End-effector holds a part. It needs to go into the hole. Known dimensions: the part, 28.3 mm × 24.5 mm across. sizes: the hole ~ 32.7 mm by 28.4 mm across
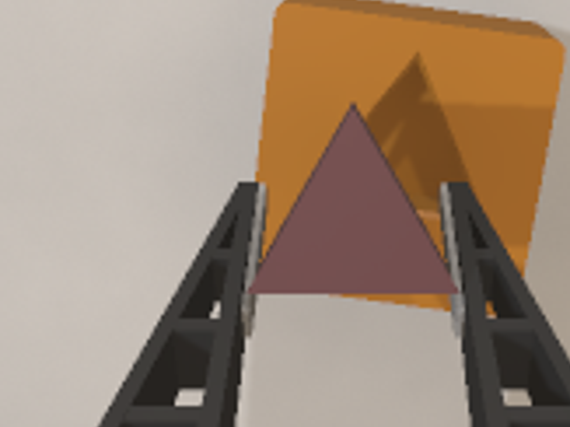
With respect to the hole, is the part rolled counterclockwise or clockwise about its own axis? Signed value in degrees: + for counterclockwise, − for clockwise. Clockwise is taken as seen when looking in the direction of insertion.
8
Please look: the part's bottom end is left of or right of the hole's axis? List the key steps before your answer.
Tip at (353, 191), hole at (402, 160)
Gap along the axis ≈ 8.9 mm
Pushed straight in, it lands at (354, 178)
Its miss has a component of 47.5 px left
Scale that way ≈ 5.35 px/mm
Offset = 47.5 / 5.35 = 8.9 mm
Answer: left
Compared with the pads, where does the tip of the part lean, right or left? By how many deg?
0 degrees
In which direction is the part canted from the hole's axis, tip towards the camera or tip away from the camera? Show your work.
If it were straight, the part would be seen about 16° from end-on
It's seen about 6° from end-on
Its back end leans 16 - 6 = 10° towards the camera, so its tip points away from the camera
Answer: away
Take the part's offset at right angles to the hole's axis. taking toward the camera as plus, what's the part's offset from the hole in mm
-3.6 mm
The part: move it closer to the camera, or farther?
Closer
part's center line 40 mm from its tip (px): (353, 223)
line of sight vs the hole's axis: 15 degrees
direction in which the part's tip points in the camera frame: [0.00, -0.08, 1.00]
